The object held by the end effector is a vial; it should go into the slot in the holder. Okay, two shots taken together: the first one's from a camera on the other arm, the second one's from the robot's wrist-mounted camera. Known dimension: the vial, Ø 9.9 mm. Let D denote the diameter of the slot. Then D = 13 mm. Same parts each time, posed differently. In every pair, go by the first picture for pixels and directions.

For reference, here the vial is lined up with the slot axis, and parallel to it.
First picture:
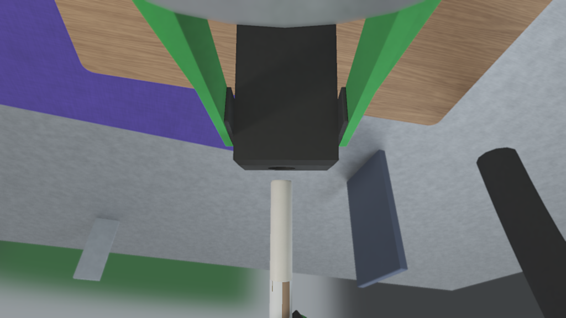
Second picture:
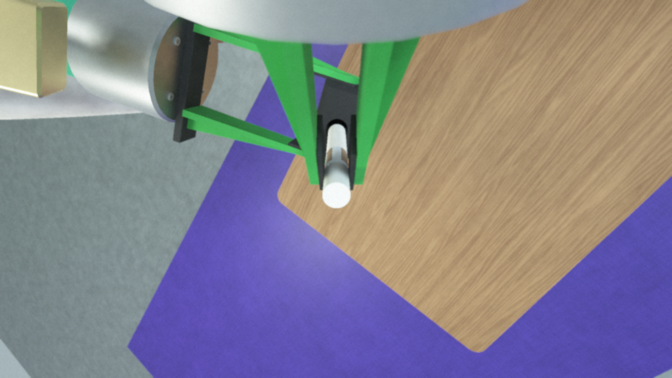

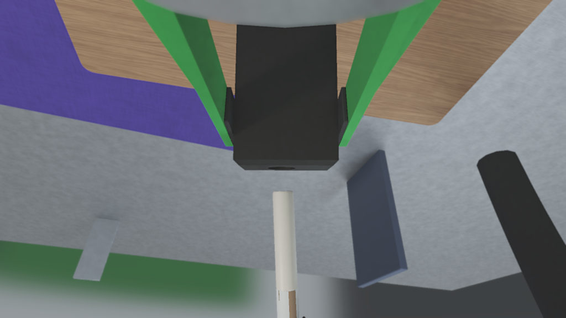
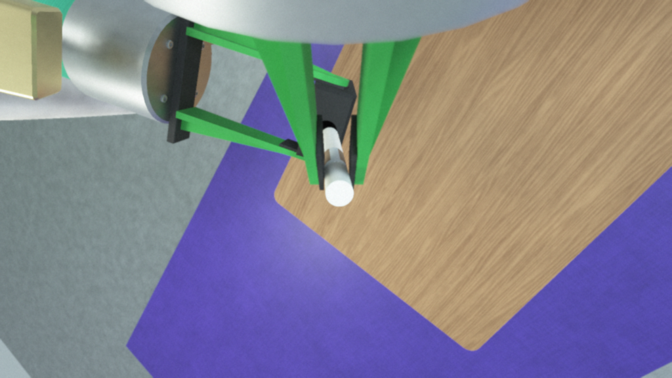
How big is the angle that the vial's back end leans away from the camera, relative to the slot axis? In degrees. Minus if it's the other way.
+3

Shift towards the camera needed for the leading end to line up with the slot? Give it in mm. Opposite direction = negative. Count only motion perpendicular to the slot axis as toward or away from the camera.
+2.2
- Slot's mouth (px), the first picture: (281, 168)
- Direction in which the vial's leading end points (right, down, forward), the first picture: [-0.04, -1.00, 0.09]
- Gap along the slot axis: 10.6 mm

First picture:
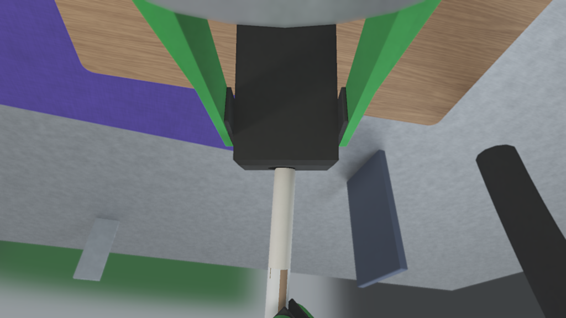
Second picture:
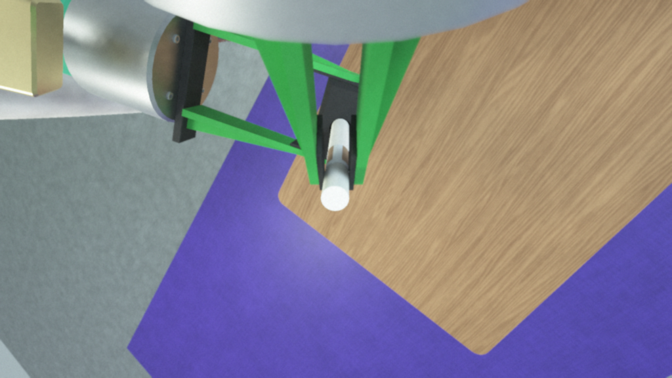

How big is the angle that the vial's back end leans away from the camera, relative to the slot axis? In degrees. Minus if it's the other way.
-1

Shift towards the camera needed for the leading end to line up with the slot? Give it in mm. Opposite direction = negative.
-0.7
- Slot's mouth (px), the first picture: (281, 168)
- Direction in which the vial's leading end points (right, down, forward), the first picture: [0.06, -0.99, 0.15]
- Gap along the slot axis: 0.4 mm

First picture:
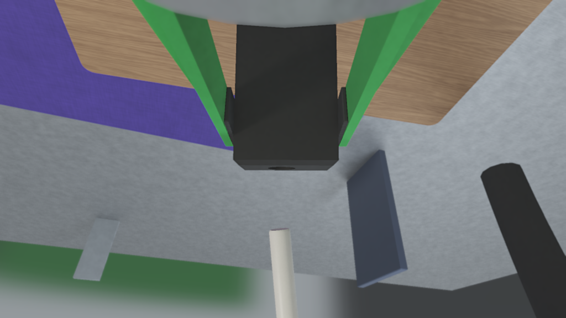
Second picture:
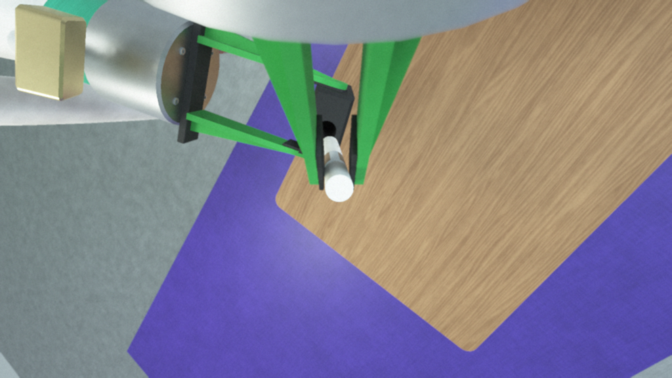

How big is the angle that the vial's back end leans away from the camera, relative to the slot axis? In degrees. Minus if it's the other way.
+2

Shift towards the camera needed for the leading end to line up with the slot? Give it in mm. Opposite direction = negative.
+3.1
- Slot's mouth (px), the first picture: (281, 168)
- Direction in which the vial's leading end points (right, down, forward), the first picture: [-0.09, -0.99, 0.11]
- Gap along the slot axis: 28.4 mm

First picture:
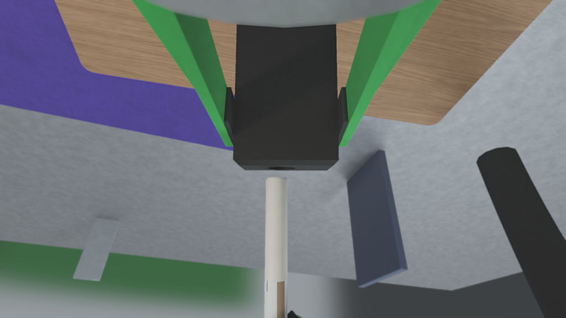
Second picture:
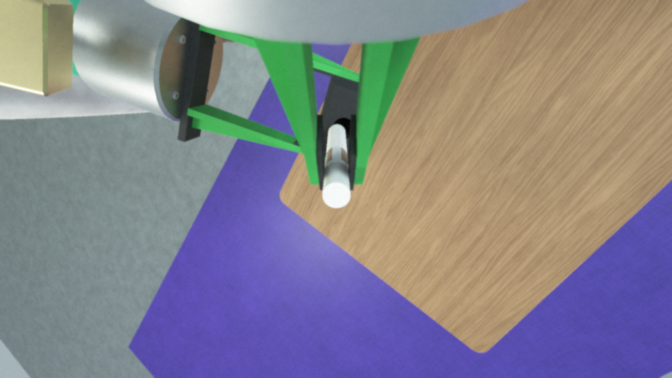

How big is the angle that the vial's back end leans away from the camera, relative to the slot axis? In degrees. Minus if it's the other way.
0

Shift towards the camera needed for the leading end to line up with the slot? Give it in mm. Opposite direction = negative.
-3.3
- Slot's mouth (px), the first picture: (281, 168)
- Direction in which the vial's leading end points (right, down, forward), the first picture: [0.00, -0.99, 0.14]
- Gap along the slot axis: 4.8 mm

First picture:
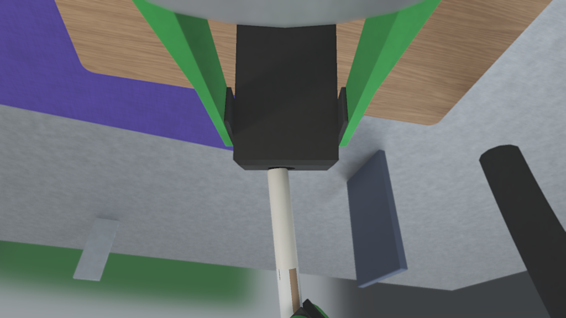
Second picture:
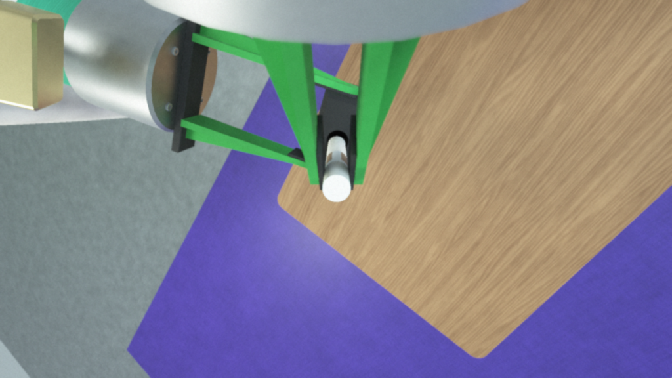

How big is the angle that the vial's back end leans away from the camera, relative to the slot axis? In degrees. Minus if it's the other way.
-2

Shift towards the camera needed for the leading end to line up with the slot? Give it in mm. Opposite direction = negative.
+0.1
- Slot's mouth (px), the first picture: (281, 168)
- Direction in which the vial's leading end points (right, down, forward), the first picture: [-0.10, -0.98, 0.17]
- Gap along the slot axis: 0.6 mm
